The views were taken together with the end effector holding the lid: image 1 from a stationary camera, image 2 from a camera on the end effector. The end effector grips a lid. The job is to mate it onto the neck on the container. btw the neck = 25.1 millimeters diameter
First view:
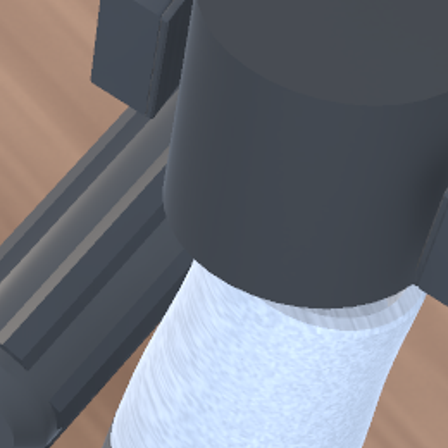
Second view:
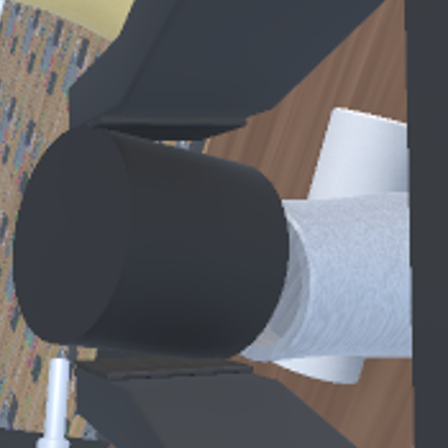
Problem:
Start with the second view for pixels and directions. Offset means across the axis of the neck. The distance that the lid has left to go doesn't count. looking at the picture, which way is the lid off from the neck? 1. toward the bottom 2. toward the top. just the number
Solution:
2
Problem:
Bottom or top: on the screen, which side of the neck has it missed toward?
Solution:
top
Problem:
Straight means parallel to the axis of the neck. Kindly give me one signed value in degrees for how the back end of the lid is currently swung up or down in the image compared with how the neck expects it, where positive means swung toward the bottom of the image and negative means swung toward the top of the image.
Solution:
-9°
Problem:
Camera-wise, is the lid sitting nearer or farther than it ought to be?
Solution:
farther
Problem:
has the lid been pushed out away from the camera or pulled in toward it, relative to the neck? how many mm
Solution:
pushed out away from the camera, 2.1 mm
